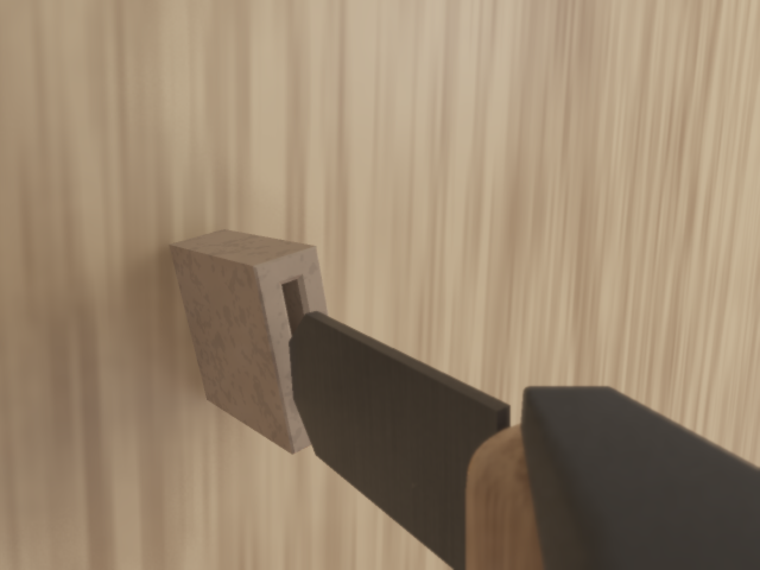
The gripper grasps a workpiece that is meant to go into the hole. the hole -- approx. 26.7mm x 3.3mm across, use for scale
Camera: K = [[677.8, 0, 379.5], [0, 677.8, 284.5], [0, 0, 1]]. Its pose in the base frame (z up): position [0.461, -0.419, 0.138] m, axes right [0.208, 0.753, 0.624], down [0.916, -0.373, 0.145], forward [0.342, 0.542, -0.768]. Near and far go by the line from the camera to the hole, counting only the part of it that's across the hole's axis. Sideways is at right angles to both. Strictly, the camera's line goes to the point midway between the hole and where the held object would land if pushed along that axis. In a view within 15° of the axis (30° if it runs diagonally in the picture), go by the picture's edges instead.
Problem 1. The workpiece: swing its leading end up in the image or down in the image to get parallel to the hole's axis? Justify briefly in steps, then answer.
Leading end at (293, 369)
50 mm back along its center line: (495, 503)
If it were straight, that would be at (515, 471)
The difference has a component of 37.4 px down in the image
At about 8.66 px/mm, that's 37.4 / 8.66 = 4.3 mm
Its rear end leans asin(4.3 / 50) = 5° that way, so its leading end points up in the image
Answer: down

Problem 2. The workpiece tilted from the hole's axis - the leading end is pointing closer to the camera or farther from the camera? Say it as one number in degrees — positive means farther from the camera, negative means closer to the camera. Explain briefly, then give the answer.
Leading end at (293, 369)
50 mm back along its center line: (495, 503)
If it were straight, that would be at (515, 471)
The difference has a component of 5.7 px closer to the camera
At about 5.08 px/mm, that's 5.7 / 5.08 = 1.1 mm
Its rear end leans asin(1.1 / 50) = 1° that way, so its leading end points farther from the camera
Answer: 1

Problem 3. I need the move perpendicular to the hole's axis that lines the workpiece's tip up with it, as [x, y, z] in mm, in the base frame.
[-0.9, 4.3, 0.0]

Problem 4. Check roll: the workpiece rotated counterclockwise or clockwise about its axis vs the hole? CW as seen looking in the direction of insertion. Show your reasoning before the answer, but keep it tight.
Across its leading end, its midline runs from (291, 341) to (295, 397)
Matched to the hole, that would run from (288, 341) to (298, 397)
So it's rolled about 5° clockwise
Answer: clockwise

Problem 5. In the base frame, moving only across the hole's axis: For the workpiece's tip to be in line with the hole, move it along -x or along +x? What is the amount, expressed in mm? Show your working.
Move down in the image ≈ -3.7 mm, along [0.70, -0.72, 0.00]
Move farther from the camera ≈ 2.4 mm, along [0.72, 0.70, 0.00]
x: -3.7 × 0.7 + 2.4 × 0.72 = -0.9 mm
Answer: 0.9 mm -x

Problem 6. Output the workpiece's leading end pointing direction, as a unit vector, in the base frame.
[-0.04, 0.08, -1.00]

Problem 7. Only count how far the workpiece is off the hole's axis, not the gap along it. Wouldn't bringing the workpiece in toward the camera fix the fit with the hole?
No

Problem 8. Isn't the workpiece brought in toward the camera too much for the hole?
Yes

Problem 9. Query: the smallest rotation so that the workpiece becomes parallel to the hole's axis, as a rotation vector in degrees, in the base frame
[-4, -3, 0]
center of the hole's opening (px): (305, 352)
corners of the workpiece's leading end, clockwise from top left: (288, 341), (293, 340), (298, 397), (293, 398)
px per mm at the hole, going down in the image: 5.6
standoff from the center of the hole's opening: 2.3 mm
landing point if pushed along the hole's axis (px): (286, 366)
